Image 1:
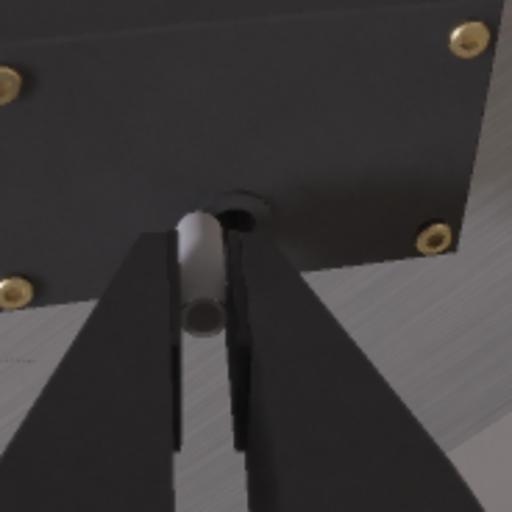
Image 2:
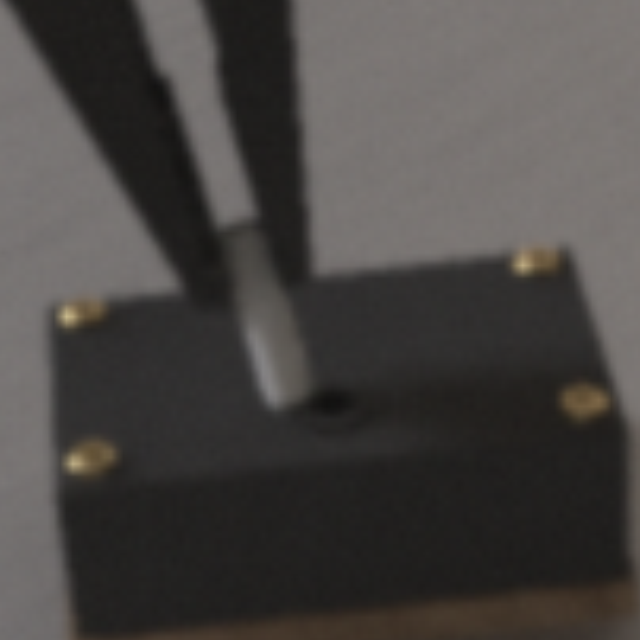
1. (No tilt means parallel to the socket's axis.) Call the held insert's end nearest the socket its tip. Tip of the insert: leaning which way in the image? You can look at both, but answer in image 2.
Right
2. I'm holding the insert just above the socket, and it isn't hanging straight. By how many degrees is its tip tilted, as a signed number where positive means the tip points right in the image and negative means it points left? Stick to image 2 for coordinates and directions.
12.1°
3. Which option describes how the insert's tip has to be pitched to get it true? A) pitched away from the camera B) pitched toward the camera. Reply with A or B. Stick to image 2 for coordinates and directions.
A
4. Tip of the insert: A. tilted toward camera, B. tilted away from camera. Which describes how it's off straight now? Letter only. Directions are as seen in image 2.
A
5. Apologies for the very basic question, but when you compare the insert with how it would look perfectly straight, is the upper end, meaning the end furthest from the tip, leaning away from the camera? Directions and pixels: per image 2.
Yes
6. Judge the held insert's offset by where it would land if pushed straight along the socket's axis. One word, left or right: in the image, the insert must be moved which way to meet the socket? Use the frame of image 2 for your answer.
right
